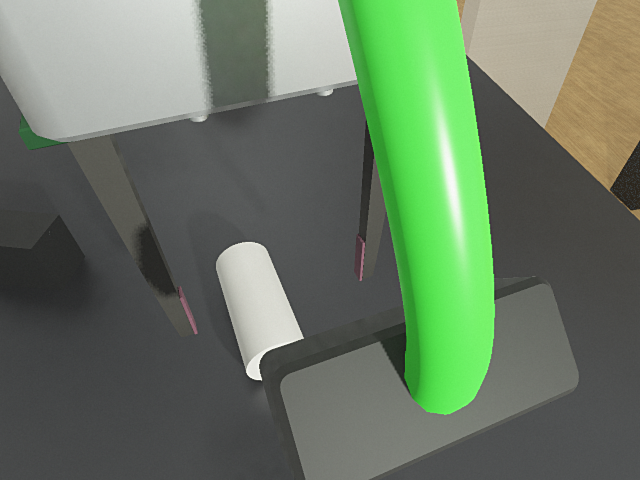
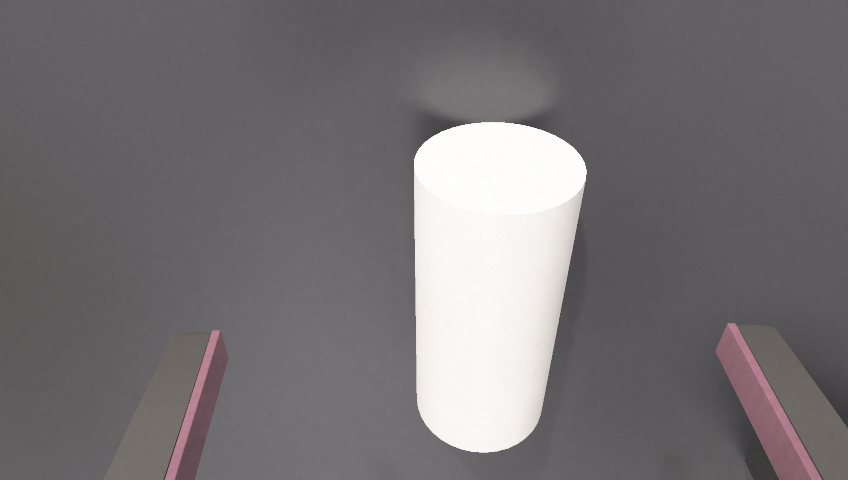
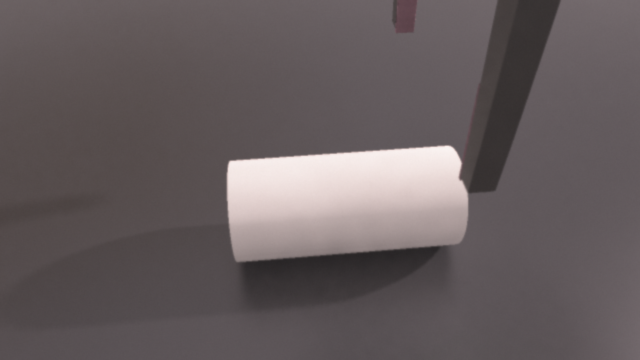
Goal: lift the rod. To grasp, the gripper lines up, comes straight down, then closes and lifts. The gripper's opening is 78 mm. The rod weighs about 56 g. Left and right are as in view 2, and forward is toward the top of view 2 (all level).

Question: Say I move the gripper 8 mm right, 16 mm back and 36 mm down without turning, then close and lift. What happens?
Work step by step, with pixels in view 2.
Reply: Open fingertips: (312, 268) and (670, 264)
Their height above the table: 17 mm
Way in: clear.
The fingers overlap it by 16 mm from their tips.
Width at the pads: 32 mm
Once gripped, the pads press on it about 5° from head-on.
Weight: about 56 g
Center of mass: (487, 298), 11 mm horizontally from the middle of where it's gripped
The pads can hold that.
Answer: It's held firmly, and lifts cleanly.

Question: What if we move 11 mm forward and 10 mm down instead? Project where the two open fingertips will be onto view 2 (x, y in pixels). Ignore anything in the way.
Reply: (225, 247) and (716, 242)

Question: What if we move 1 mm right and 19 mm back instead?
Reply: (253, 415) and (696, 407)

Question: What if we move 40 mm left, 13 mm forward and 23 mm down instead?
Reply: (5, 191) and (462, 187)

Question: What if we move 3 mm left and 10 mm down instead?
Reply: (221, 297) and (680, 291)
